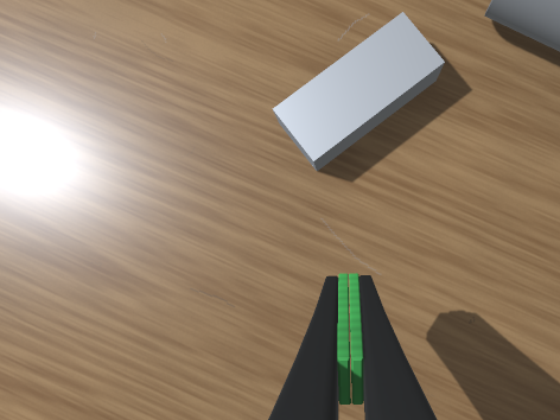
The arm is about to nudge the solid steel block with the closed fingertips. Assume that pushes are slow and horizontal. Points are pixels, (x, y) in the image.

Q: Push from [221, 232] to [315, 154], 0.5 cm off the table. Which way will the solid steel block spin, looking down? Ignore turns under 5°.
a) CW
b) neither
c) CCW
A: b
